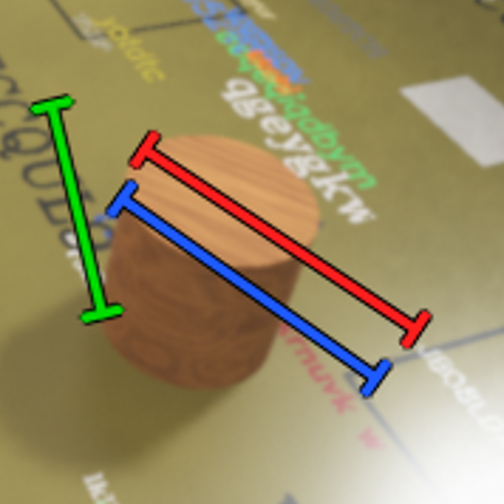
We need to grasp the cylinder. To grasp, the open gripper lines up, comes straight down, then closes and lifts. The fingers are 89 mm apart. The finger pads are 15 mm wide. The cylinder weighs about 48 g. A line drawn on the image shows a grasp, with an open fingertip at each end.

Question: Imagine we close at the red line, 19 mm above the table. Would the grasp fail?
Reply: Yes.
